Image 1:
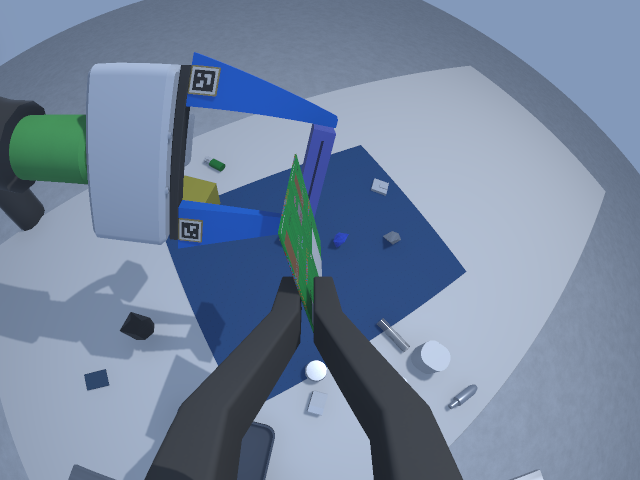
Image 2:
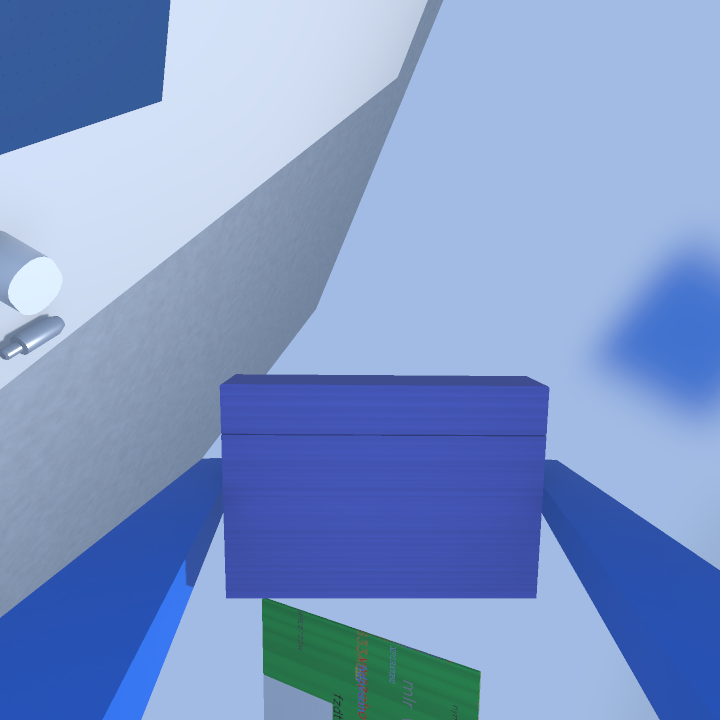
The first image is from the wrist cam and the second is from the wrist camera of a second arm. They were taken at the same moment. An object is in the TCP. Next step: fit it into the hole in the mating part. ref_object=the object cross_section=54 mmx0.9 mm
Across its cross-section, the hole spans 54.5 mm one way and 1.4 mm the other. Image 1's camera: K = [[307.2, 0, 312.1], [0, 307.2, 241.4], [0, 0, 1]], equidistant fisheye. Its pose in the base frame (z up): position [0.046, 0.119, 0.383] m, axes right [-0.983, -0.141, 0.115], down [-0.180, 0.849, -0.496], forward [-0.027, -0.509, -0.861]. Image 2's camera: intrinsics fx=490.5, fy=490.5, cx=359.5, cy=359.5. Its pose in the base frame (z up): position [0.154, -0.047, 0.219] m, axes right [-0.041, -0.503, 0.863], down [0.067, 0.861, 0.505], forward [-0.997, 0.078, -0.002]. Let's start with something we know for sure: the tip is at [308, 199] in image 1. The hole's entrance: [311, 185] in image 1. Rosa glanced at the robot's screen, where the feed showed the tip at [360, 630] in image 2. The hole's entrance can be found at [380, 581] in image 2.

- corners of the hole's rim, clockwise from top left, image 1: [321, 142], [323, 142], [303, 225], [300, 224]
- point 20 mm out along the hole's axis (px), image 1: [311, 198]
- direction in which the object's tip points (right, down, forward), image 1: [0.00, -0.51, 0.86]
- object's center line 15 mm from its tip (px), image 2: [359, 690]
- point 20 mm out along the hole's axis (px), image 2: [379, 662]
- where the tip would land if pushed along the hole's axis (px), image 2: [360, 583]
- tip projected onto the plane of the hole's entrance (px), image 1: [308, 192]

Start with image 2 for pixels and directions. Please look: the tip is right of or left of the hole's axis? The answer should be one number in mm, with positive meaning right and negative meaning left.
-4.4

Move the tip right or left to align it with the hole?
right

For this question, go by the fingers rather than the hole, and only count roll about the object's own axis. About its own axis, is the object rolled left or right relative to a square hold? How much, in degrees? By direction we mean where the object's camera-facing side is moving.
14.0° left

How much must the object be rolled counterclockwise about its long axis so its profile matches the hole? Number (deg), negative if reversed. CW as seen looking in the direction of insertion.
-26.9

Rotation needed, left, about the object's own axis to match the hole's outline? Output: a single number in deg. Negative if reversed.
-26.9

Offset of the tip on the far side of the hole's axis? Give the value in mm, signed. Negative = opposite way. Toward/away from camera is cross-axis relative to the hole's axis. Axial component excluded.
-1.0

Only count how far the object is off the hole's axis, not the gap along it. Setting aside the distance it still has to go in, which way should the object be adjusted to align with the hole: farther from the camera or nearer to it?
Farther
